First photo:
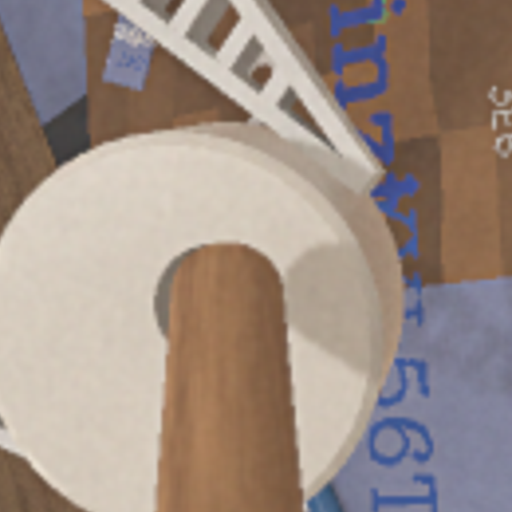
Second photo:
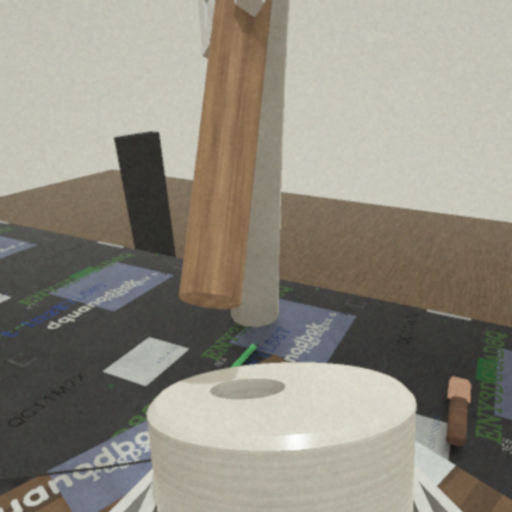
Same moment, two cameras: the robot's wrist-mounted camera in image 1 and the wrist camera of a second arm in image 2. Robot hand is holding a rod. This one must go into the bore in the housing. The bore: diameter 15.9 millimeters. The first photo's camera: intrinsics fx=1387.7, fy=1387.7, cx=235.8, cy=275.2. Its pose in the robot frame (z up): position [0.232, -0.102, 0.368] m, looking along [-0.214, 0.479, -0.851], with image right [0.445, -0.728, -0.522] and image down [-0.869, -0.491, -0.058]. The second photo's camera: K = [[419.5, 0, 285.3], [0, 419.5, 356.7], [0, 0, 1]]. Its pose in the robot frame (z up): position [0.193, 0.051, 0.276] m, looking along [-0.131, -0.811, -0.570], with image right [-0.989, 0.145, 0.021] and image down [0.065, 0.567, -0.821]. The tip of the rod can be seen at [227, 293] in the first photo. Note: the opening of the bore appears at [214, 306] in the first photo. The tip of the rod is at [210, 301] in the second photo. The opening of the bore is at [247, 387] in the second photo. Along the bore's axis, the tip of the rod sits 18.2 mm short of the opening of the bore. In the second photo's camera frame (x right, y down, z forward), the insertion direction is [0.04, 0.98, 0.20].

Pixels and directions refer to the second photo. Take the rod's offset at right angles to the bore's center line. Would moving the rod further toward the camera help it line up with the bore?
Yes
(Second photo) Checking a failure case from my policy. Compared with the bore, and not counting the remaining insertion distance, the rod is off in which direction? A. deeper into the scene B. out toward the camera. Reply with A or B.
A
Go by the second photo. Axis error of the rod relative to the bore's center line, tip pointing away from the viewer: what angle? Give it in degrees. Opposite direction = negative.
-18
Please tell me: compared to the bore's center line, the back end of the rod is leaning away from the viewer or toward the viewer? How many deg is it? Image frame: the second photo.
away, 18 degrees
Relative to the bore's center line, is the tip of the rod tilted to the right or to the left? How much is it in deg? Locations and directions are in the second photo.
left, 10 degrees
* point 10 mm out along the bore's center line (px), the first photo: [197, 319]
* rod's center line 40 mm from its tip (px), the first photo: [229, 493]
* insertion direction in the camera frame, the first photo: [0.19, -0.14, 0.97]
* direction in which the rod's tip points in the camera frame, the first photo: [-0.01, -0.42, 0.91]
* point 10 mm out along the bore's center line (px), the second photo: [245, 341]
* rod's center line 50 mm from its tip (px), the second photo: [235, 80]
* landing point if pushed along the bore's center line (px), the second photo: [216, 387]
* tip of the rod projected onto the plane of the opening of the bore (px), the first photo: [256, 270]
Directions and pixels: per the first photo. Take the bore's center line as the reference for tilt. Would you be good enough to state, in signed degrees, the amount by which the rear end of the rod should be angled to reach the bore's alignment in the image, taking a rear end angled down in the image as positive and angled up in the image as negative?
-17°
